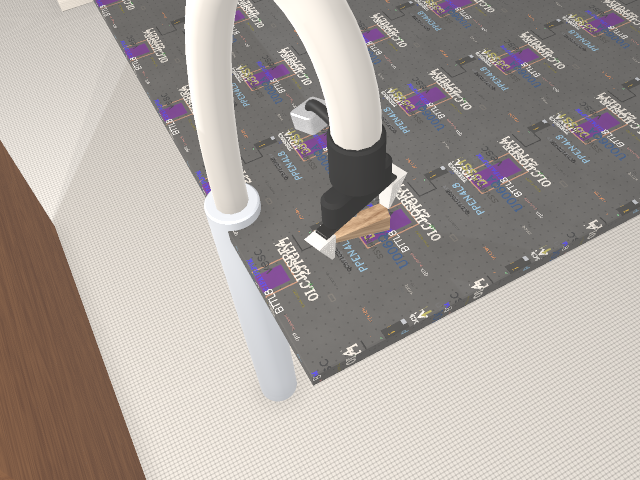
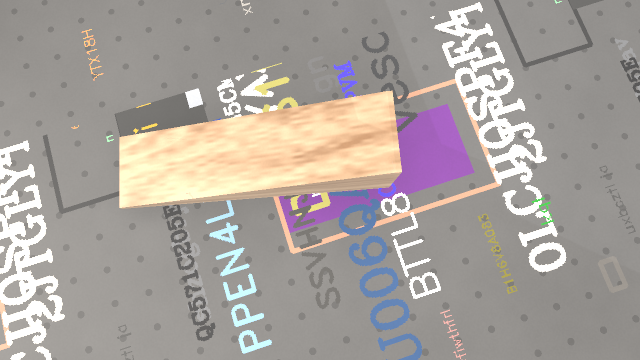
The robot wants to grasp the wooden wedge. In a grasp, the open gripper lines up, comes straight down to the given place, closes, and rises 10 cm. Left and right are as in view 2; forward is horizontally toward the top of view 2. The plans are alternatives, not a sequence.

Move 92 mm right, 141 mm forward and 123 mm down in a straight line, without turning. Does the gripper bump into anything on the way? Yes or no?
Yes

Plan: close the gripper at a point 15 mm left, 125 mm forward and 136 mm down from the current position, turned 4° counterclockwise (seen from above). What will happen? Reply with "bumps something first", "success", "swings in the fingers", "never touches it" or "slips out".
slips out

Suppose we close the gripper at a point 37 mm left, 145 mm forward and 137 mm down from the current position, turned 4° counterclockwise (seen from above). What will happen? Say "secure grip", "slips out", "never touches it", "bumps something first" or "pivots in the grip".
never touches it

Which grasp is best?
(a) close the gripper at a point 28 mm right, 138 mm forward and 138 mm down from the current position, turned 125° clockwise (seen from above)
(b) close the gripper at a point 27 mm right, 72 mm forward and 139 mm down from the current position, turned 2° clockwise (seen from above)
(a)

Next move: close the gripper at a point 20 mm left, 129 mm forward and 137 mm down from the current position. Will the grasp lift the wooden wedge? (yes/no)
no

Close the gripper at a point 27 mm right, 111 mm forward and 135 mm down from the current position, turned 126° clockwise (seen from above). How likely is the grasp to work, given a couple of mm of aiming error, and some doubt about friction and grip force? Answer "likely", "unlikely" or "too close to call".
likely

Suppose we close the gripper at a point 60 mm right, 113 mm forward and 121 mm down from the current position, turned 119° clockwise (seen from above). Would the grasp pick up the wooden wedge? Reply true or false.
true

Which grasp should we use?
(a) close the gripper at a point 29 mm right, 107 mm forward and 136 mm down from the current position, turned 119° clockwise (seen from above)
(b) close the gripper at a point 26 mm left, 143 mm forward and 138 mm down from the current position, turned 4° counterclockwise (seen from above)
(a)

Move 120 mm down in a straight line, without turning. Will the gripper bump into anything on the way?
No

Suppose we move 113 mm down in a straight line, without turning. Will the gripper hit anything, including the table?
No

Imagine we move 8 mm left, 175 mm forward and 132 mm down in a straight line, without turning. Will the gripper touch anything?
No.

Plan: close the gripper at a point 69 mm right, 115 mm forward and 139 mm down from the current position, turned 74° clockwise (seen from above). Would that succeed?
No

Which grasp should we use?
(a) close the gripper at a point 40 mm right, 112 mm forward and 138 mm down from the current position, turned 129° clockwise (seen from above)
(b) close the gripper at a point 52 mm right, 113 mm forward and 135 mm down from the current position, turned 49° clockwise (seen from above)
(a)

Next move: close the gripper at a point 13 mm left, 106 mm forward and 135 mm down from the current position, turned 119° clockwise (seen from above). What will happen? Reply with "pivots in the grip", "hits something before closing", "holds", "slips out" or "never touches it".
holds
